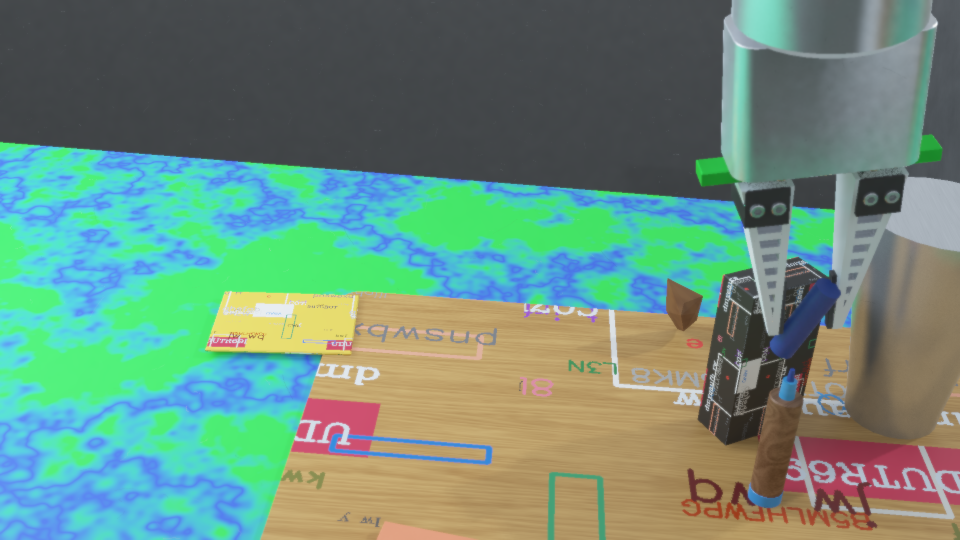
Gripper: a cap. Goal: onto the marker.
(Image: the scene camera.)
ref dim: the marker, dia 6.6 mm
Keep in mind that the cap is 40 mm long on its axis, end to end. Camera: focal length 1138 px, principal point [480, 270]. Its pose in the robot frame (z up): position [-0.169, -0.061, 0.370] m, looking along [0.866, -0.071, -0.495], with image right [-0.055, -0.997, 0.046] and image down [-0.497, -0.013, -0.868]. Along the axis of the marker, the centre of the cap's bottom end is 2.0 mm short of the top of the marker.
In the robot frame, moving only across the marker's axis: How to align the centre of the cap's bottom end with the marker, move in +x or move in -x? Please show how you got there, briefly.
Move right ≈ 6.4 mm, along [-0.39, -0.92, 0.00]
Move away from the camera ≈ -10.8 mm, along [0.92, -0.39, 0.00]
x: 6.4 × -0.39 + -10.8 × 0.92 = -12.4 mm
=> -x
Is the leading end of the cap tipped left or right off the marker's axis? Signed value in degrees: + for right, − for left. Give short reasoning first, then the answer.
Leading end at [781, 349]
30 mm back along its center line: [816, 304]
If it were straight, that would be at [793, 289]
The difference has a component of 25.1 px right
At about 2.51 px/mm, that's 25.1 / 2.51 = 10.0 mm
Its top leans asin(10.0 / 30) = 19° that way, so its leading end points left
=> -19
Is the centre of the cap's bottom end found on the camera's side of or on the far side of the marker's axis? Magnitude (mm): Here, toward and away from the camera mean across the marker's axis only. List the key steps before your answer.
Leading end at [781, 349], marker at [792, 369]
Gap along the axis ≈ 2.0 mm
Pushed straight on, it lands at [780, 353]
Its miss has a component of 13.5 px away from the camera
Scale that way ≈ 1.25 px/mm
Offset = 13.5 / 1.25 = 10.8 mm
=> far side, 10.8 mm
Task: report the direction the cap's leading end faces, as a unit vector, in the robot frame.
[0.28, 0.24, -0.93]
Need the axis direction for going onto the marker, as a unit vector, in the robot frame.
[0.00, 0.00, -1.00]
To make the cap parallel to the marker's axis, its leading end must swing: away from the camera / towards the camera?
towards
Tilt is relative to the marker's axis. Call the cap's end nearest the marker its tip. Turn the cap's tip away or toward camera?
toward
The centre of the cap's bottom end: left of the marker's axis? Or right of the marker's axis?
left
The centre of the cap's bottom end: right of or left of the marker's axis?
left
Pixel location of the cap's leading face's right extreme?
[792, 354]
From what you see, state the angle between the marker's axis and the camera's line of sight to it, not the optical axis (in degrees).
58 degrees
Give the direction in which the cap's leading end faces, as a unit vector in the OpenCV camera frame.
[-0.30, 0.66, 0.68]
